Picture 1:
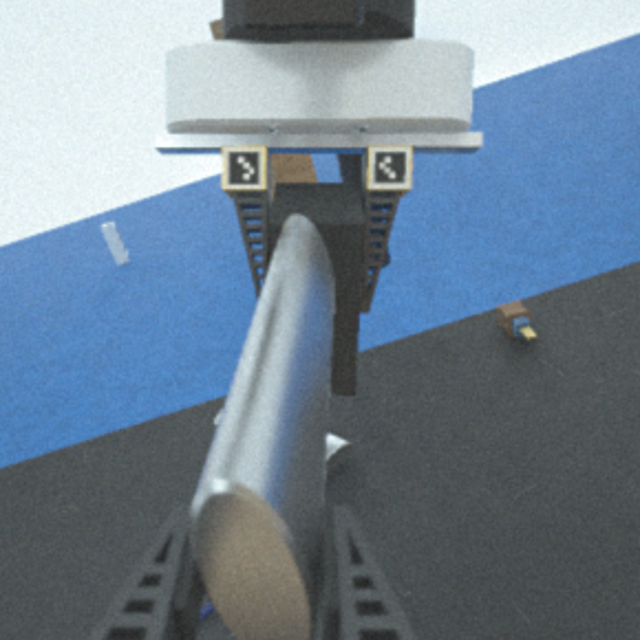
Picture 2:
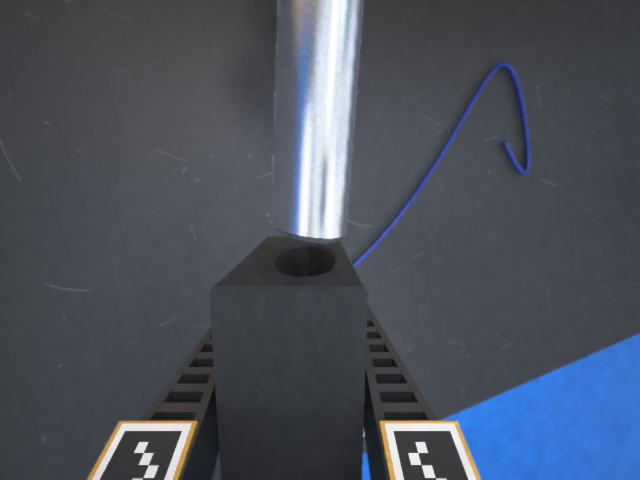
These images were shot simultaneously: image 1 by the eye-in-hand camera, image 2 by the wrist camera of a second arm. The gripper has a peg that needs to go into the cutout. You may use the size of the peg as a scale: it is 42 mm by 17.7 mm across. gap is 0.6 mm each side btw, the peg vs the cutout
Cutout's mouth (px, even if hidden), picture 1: [308, 301]
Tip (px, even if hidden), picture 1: [307, 272]
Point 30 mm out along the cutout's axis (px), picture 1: [308, 335]
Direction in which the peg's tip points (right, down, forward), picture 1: [0.09, -0.52, 0.85]
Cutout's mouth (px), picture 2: [305, 256]
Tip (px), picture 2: [304, 229]
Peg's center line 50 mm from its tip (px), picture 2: [315, 19]
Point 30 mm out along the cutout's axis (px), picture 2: [305, 161]
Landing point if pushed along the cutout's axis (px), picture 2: [305, 269]
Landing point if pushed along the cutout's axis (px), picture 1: [307, 261]
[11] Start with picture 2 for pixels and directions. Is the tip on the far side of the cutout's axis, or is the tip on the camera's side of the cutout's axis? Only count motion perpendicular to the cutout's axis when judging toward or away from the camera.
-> Camera's side
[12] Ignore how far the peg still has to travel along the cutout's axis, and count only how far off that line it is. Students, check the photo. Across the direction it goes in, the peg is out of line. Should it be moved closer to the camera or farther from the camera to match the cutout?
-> Farther
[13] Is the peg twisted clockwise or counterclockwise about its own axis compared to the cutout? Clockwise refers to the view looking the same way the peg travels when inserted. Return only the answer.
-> Counterclockwise
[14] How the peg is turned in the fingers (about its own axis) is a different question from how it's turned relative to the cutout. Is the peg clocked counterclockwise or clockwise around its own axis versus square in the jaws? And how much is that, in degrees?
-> Counterclockwise, 13°
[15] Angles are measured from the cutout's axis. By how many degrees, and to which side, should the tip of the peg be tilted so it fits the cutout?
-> 3° to the right
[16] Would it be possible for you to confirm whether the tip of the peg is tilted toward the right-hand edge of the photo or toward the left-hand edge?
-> It is tilted toward the left-hand edge.
